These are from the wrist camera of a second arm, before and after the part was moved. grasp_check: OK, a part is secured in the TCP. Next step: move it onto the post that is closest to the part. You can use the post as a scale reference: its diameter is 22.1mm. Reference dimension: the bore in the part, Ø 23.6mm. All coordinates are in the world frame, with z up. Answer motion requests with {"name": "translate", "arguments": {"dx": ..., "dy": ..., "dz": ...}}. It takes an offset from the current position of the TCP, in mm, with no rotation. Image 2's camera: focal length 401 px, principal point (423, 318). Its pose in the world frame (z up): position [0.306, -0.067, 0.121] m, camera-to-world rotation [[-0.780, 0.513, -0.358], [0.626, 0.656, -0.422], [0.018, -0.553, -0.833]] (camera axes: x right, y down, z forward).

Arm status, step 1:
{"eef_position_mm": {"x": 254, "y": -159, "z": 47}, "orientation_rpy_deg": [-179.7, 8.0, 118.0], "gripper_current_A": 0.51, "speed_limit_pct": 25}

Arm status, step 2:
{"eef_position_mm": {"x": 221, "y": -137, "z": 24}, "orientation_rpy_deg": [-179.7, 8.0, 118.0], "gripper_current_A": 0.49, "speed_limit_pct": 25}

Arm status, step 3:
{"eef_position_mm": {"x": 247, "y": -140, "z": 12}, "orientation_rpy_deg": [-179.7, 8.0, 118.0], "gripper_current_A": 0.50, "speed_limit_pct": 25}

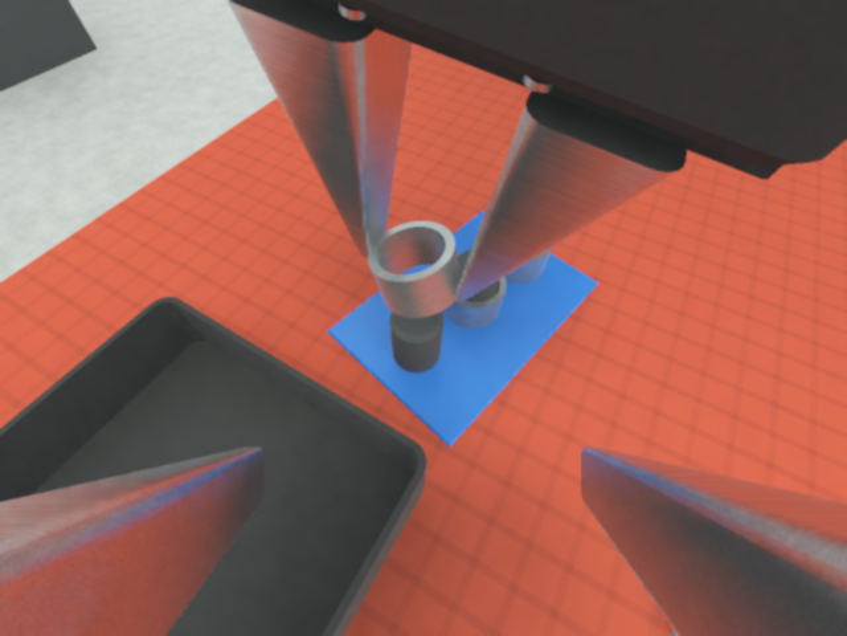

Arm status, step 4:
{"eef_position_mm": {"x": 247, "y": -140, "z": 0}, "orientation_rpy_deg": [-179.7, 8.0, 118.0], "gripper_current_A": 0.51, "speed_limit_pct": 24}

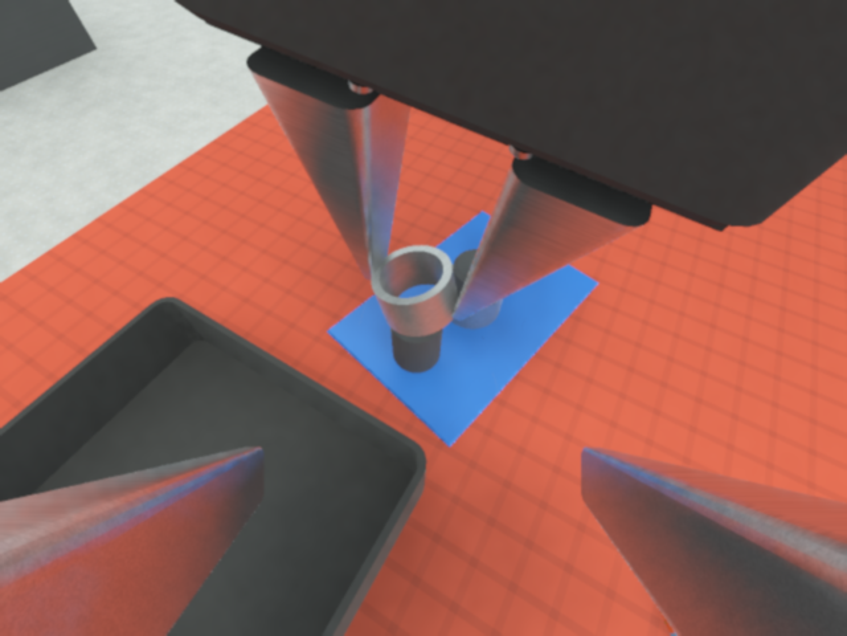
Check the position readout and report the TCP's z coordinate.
0 mm

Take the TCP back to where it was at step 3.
{"name": "translate", "arguments": {"dx": 0, "dy": 0, "dz": 12}}
